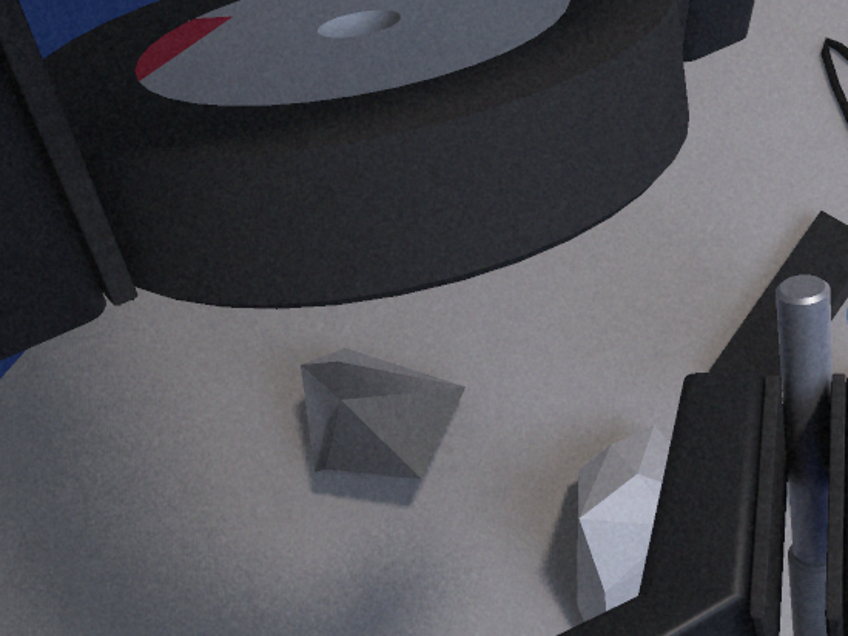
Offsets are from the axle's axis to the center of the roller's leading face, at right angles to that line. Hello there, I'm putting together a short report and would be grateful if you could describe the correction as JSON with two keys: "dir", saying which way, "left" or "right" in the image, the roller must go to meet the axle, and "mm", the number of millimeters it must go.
{"dir": "right", "mm": 33}
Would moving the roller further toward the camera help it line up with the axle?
No
